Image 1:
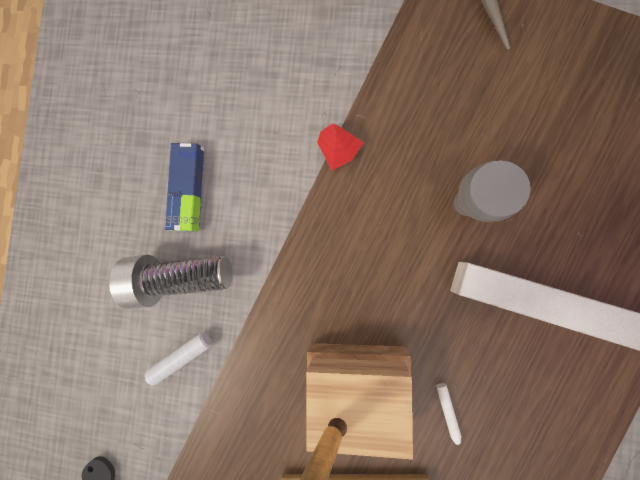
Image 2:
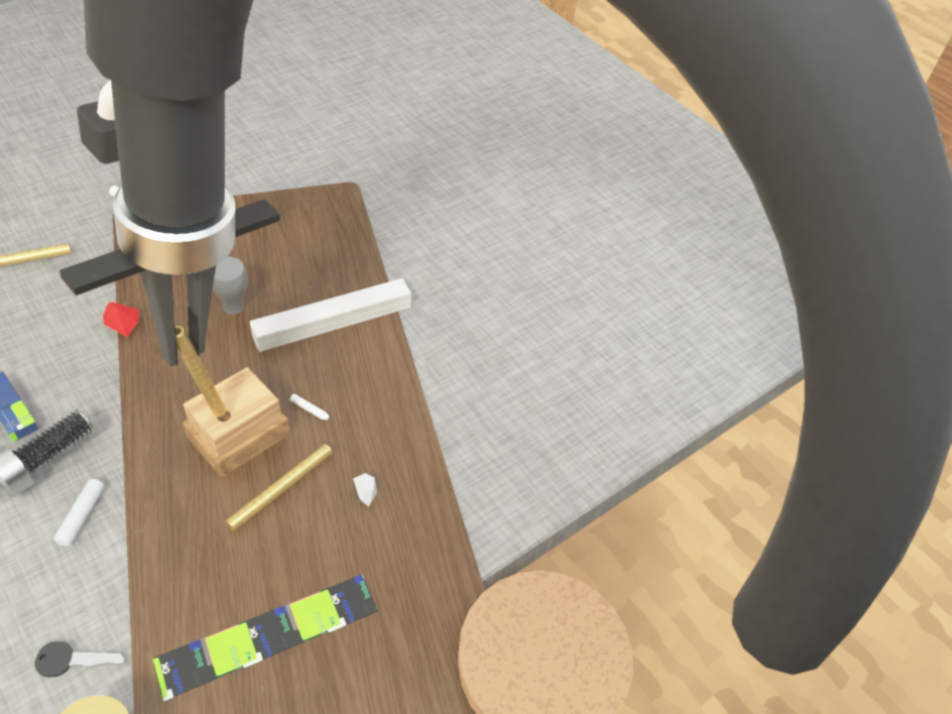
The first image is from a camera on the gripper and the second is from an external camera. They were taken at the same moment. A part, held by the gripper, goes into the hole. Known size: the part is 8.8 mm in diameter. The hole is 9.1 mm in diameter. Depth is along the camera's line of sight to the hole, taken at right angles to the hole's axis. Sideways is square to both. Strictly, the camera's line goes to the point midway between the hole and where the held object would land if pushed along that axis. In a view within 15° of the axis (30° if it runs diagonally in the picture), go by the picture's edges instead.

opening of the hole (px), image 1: x=337, y=427
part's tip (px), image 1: x=332, y=436
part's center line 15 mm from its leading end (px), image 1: x=324, y=455
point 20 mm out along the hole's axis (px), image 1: x=334, y=454
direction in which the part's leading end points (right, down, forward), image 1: [0.26, 0.10, 0.96]
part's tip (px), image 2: x=219, y=410
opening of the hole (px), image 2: x=223, y=416
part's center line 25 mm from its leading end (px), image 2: x=207, y=388
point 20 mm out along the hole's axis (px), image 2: x=219, y=397
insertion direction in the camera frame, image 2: [-0.08, 0.64, 0.76]
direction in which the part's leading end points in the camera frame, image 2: [0.06, 0.60, 0.80]
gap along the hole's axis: 7.5 mm
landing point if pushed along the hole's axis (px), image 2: x=221, y=417
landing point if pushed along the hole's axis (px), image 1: x=333, y=427

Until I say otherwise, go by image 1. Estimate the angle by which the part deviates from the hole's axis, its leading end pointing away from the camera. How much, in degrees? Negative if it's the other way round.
2.1

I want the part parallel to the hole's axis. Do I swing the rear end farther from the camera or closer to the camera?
farther

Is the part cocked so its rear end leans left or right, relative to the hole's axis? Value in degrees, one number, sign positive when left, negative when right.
8.3

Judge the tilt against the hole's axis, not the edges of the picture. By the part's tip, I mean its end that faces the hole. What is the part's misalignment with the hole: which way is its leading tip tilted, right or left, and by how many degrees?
Right, 8.3 degrees

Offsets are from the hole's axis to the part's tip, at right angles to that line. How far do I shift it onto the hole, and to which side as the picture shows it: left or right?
1.9 mm to the right

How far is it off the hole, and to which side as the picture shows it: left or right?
1.9 mm to the left

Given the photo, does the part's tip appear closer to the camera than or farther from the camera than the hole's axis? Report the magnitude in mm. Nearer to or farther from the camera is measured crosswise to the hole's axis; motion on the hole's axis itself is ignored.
0.3 mm farther

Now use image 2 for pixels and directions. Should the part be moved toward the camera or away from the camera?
away from the camera

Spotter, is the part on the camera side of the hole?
Yes

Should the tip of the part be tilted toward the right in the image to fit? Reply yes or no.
no

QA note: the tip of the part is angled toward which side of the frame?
Right
